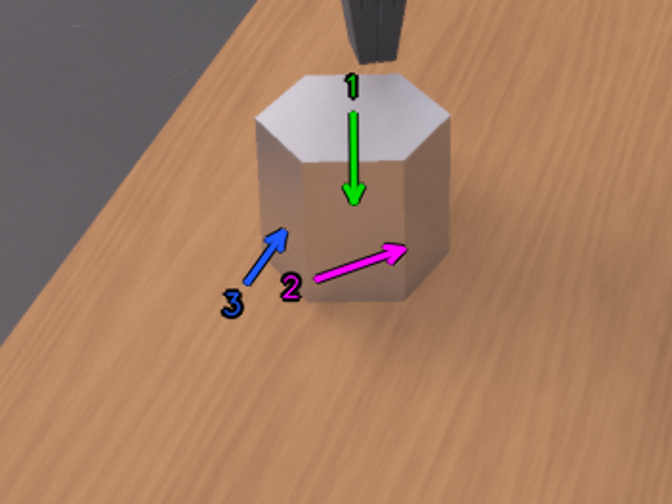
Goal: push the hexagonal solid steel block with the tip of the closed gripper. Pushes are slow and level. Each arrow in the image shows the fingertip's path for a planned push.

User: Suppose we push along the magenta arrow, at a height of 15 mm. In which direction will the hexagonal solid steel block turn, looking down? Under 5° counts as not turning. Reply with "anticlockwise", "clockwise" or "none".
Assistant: anticlockwise
